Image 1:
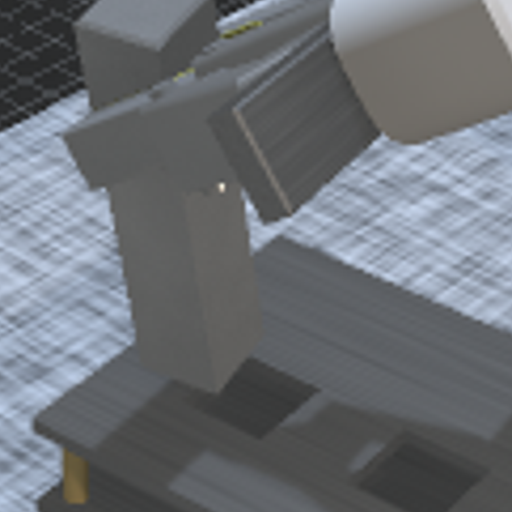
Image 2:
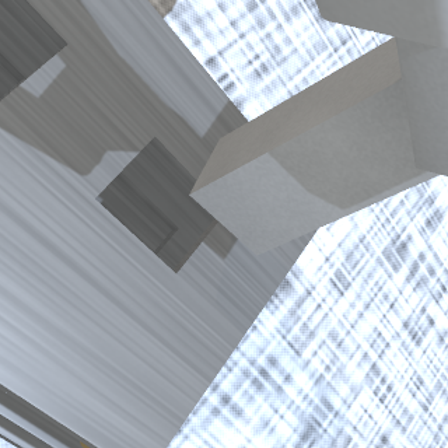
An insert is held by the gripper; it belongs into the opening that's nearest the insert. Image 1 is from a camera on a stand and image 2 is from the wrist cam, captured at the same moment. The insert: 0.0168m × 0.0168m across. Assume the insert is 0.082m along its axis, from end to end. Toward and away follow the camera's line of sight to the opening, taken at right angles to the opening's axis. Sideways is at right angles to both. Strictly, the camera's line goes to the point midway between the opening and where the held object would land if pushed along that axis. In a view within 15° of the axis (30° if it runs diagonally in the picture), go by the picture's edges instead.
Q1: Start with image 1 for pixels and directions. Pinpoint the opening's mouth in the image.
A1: (250, 395)

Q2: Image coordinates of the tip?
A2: (203, 353)

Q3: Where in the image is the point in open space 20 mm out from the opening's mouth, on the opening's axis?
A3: (250, 308)

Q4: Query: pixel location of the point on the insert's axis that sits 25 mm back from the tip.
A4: (186, 256)

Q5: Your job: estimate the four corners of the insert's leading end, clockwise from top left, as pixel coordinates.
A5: (191, 314), (259, 339), (216, 393), (148, 367)

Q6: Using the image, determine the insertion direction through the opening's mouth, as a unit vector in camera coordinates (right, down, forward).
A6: [-0.01, 0.87, 0.49]

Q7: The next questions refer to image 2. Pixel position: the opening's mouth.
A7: (165, 205)

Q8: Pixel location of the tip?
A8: (235, 199)

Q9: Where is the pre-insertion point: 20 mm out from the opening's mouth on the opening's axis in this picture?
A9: (222, 183)

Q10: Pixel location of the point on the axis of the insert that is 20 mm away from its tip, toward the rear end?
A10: (305, 163)

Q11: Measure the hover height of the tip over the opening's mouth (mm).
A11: 10.7

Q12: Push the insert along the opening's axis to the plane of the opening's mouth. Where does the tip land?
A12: (206, 209)

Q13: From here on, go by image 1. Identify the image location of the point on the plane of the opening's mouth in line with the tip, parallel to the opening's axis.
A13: (204, 399)

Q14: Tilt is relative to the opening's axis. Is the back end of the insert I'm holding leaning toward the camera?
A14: Yes.

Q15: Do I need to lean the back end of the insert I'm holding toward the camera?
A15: No.

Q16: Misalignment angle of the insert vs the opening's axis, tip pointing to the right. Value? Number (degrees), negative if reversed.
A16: 6

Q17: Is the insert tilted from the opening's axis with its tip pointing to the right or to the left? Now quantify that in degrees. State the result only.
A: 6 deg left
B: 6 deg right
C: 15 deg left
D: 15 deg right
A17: B

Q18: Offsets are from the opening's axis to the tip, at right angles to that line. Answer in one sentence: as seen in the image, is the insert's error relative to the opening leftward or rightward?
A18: Its error is leftward.

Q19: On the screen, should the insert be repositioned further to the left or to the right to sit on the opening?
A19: It should be repositioned further to the right.

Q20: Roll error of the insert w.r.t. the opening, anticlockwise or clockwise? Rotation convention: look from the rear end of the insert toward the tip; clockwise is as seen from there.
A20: Anticlockwise

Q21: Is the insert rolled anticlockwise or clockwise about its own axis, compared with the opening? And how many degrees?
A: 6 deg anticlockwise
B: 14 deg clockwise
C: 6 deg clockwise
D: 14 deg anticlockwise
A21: A

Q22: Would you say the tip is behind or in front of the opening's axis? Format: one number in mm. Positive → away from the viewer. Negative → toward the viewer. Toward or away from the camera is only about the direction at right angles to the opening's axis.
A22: -1.1

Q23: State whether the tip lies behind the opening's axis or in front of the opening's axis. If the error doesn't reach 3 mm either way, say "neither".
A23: neither

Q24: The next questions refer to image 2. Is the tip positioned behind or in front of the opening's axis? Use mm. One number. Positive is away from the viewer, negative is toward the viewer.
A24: 8.3

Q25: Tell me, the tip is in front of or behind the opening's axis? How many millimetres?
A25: 8.3 mm behind
